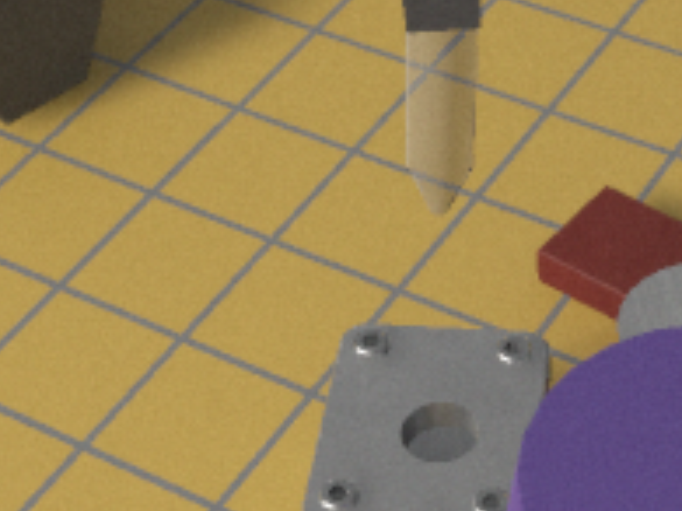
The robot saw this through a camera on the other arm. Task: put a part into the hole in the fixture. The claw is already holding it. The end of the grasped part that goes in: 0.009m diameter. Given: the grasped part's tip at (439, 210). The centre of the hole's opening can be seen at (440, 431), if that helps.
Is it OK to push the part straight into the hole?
Not yet. Swing the part's top 6° left and 4° toward the camera, pivoting on its tip. Shift the part 3.7 mm left and 4.4 mm toward the camera. Then slide it straight in.

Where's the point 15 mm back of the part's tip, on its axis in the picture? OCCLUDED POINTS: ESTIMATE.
(440, 117)

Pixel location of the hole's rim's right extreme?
(479, 427)

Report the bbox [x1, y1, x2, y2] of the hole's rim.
[400, 401, 479, 462]

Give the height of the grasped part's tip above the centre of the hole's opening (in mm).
41.2

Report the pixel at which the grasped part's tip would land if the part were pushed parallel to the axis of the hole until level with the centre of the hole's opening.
(461, 407)

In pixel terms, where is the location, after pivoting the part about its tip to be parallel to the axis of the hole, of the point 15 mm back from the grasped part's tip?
(429, 123)
